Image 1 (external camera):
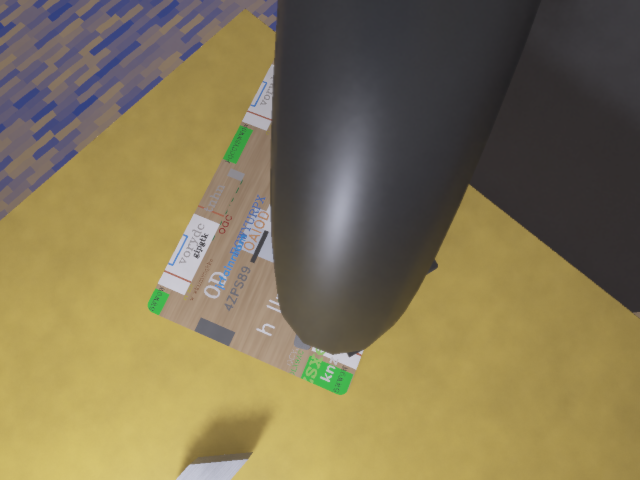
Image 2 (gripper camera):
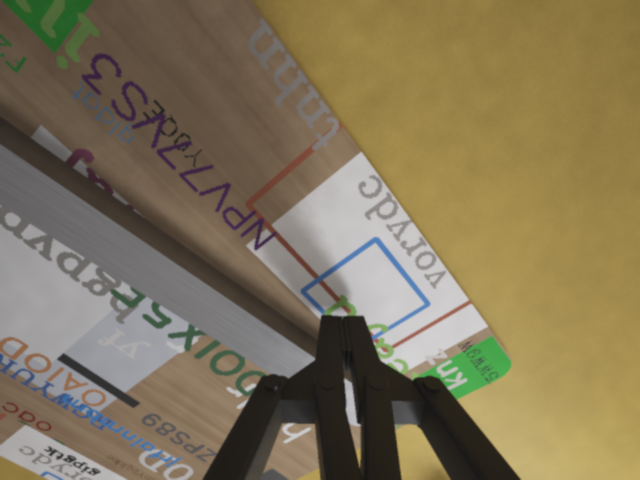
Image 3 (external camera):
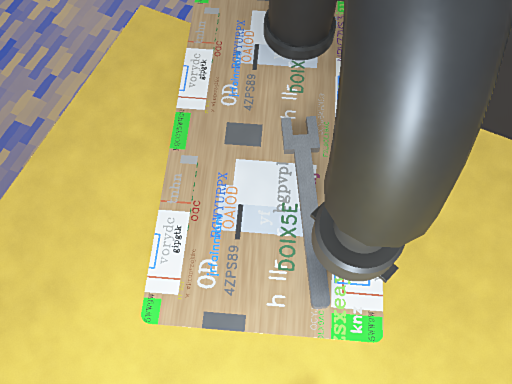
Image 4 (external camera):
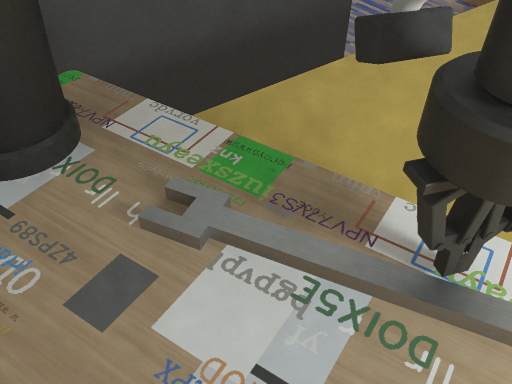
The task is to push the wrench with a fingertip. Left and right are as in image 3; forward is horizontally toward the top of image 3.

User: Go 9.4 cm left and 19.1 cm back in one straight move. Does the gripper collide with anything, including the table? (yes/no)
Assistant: yes
